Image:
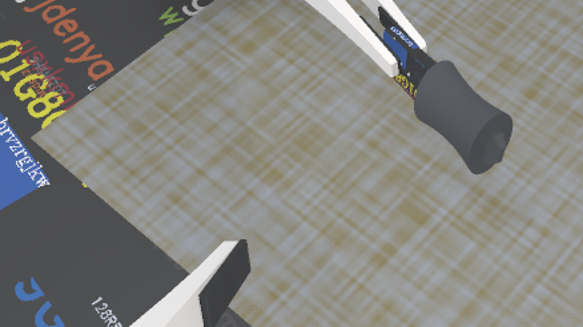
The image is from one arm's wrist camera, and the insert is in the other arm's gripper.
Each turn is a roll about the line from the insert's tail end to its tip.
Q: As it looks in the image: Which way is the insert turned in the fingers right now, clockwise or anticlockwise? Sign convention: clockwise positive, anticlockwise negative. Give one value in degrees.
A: 15
